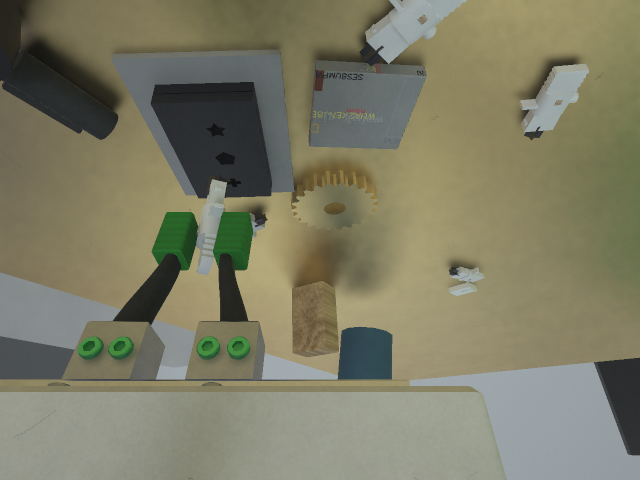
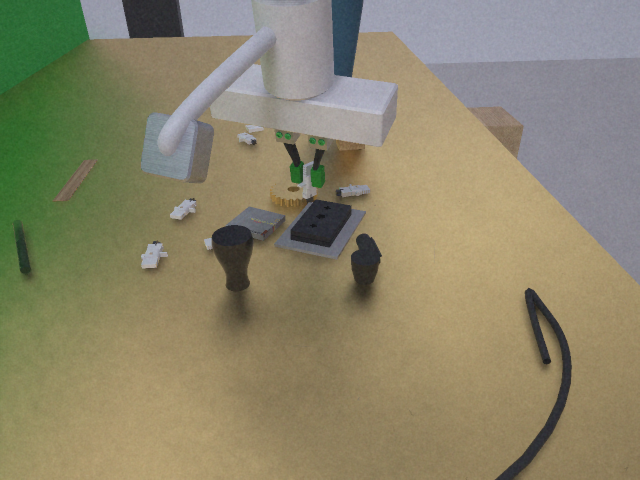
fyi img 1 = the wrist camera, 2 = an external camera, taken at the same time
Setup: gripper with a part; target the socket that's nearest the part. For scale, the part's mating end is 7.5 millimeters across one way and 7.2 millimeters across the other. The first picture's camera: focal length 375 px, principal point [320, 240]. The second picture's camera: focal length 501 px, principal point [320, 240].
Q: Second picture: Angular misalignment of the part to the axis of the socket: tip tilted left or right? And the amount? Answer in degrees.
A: 1.4° left
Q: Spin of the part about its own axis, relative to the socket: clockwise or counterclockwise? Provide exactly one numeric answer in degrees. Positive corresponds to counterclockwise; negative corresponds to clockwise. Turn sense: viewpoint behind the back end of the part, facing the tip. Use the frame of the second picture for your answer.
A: -23.0
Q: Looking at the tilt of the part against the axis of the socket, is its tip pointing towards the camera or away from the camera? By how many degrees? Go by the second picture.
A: 1.4° away
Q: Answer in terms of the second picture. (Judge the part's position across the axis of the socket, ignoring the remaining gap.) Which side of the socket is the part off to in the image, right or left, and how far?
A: Left, 3.6 mm
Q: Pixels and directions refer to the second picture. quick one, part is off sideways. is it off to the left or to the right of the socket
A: to the left
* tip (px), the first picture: [218, 179]
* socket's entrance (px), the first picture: [216, 130]
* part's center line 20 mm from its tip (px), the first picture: [212, 220]
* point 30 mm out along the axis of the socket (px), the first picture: [209, 185]
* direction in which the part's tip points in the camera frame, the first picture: [-0.01, -0.88, 0.48]
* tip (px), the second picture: [309, 201]
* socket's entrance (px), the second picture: [313, 225]
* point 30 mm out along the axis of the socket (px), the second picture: [313, 199]
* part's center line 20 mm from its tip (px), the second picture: [309, 182]
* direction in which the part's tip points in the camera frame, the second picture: [-0.01, 0.83, 0.56]
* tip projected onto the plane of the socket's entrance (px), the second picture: [310, 225]
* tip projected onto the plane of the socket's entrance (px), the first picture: [223, 128]
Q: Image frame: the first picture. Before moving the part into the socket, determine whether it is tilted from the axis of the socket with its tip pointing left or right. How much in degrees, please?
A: 2.0° right
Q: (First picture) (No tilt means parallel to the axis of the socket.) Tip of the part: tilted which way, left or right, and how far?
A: 2.0° to the right
